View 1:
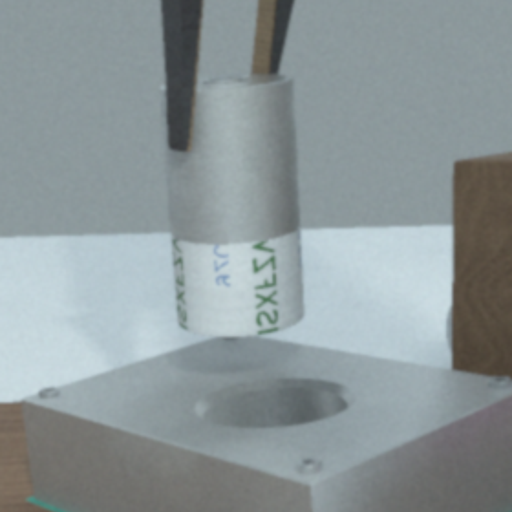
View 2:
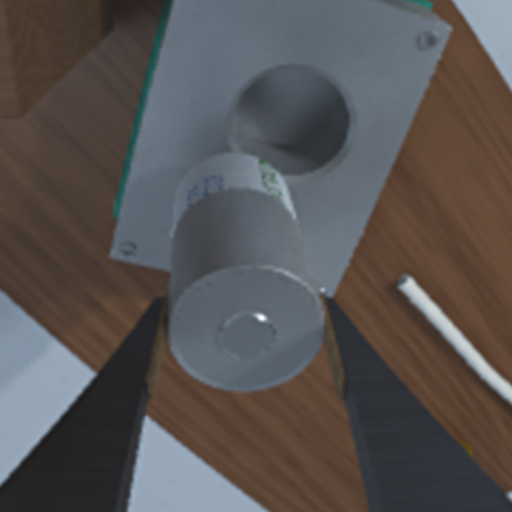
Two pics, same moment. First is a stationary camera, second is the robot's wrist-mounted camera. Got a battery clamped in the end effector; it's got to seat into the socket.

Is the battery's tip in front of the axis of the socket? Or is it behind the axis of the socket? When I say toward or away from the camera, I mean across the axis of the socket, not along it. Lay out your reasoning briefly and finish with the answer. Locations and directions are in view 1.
View 1: tip at (240, 318), socket at (274, 401)
View 2: tip at (231, 205), socket at (292, 126)
Let g be the gap along the axis, d the offset away from view 1's camera, and s the offset to the right in view 1
s ≈ -6.5 mm
In view 1 it looks 22.3 mm out along the axis: 0.95 g + 0.3 d = 22.3
In view 2 it looks -21.8 mm across the axis (right is positive): -0.96 d - 0.28 s = -21.8
Solving: g = 15.7 mm, d = 24.6 mm
=> behind
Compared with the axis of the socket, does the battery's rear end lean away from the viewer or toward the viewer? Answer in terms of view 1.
toward
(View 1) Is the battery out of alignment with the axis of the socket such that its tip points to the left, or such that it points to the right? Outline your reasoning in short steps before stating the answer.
Tip at (240, 318)
50 mm back along its center line: (228, 126)
If it were straight, that would be at (223, 125)
The difference has a component of 5.3 px to the right
At about 4.02 px/mm, that's 5.3 / 4.02 = 1.3 mm
Its rear end leans asin(1.3 / 50) = 1° that way, so its tip points to the left
=> left
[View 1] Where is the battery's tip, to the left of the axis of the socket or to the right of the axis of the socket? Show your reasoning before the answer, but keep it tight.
Tip at (240, 318), socket at (274, 401)
Gap along the axis ≈ 15.6 mm
Pushed straight in, it lands at (246, 375)
Its miss has a component of 25.9 px to the left
Scale that way ≈ 3.96 px/mm
Offset = 25.9 / 3.96 = 6.5 mm
=> left
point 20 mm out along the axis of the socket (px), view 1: (267, 321)
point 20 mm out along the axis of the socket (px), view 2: (298, 154)
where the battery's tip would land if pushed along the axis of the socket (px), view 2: (231, 181)
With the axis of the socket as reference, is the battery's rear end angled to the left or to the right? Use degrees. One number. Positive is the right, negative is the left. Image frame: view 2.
3
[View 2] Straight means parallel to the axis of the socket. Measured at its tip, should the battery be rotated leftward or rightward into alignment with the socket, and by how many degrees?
Rightward, 3°
